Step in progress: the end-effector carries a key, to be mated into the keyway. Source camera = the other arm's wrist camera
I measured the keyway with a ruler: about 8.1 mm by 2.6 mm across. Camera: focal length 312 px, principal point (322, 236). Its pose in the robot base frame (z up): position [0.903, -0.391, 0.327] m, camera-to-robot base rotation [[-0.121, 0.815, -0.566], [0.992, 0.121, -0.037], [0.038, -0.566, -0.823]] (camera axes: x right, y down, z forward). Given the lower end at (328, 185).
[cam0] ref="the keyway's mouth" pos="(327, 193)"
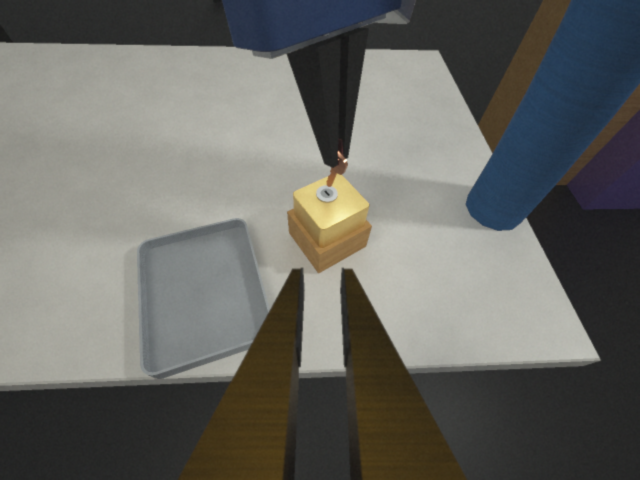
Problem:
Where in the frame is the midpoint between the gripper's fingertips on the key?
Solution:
(336, 162)

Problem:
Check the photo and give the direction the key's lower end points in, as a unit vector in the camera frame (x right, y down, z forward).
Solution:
[-0.18, 0.37, 0.91]

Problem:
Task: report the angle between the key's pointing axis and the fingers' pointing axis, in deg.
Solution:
29°

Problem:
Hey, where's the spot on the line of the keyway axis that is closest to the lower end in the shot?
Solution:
(327, 185)

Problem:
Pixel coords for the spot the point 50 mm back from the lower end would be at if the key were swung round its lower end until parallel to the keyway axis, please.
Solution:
(330, 146)

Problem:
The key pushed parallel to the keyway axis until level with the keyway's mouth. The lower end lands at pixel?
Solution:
(327, 193)

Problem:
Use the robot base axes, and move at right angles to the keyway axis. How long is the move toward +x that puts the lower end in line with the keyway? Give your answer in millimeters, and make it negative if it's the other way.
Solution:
-0.5

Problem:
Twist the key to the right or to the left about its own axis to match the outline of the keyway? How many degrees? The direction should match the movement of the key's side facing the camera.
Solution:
Can't tell exactly from this view: probably between 38° left and 5° right. I'd look again from closer, or from another side.

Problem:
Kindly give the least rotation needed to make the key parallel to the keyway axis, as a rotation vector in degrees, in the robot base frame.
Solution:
[10, -11, 0]

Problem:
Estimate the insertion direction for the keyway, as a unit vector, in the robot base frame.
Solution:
[0.00, 0.00, -1.00]

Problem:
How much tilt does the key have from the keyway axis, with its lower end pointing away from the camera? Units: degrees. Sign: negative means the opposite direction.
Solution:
12
